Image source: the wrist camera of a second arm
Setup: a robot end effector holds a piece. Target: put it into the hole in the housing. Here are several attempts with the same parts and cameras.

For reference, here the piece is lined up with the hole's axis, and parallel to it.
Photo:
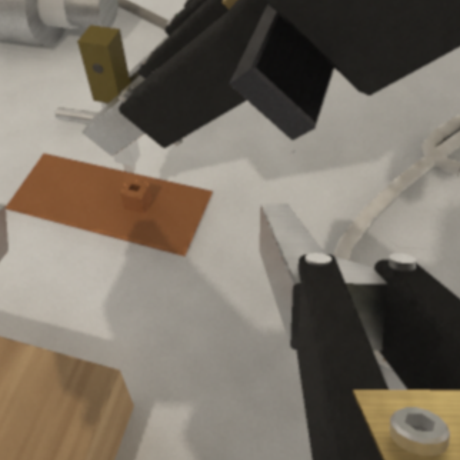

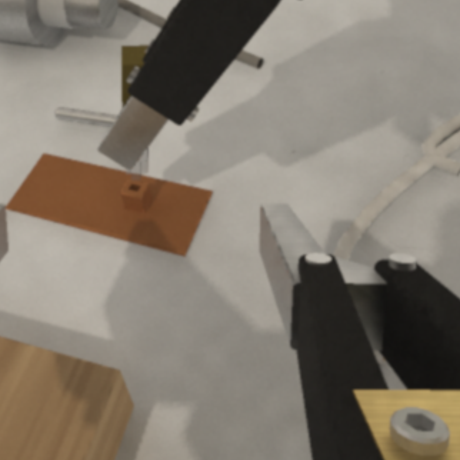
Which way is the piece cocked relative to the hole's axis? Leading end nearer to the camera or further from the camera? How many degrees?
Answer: 6° further
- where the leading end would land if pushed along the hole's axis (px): (138, 188)

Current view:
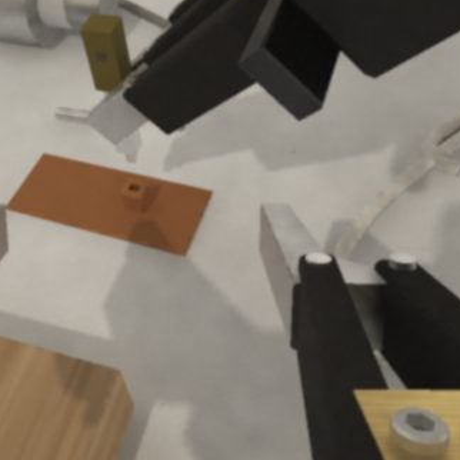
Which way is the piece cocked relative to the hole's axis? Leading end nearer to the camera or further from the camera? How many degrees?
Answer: 0°
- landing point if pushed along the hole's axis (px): (136, 181)

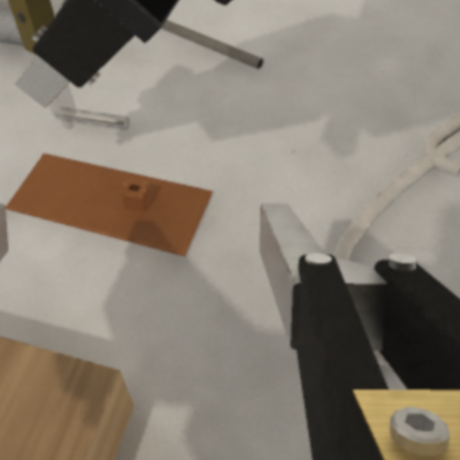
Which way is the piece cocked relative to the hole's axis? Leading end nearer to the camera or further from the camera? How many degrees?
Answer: 0°
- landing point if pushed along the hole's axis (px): (79, 161)

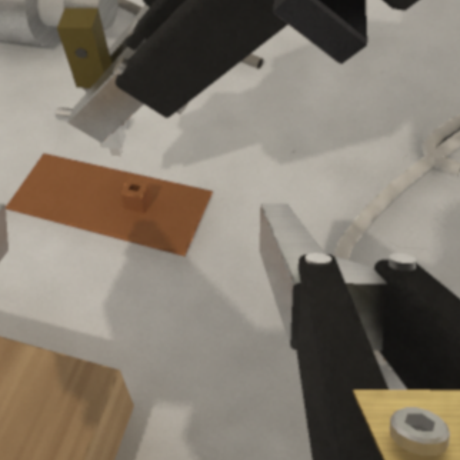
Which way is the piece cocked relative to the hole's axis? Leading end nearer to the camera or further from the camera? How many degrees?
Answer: 4° further
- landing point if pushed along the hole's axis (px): (125, 188)

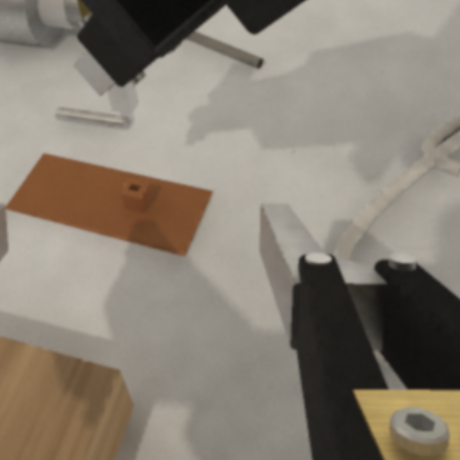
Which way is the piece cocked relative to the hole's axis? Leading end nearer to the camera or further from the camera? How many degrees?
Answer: 3° nearer
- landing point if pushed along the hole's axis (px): (141, 178)

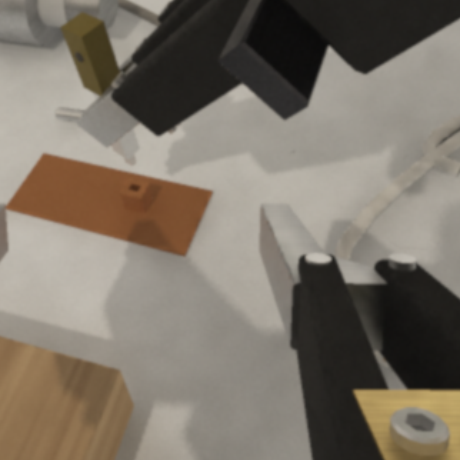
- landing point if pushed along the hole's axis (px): (137, 188)

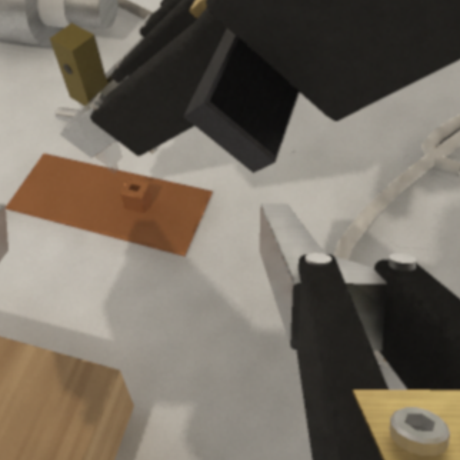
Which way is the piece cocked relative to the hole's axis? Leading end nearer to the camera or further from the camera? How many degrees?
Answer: 2° further
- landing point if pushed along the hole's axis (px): (119, 194)
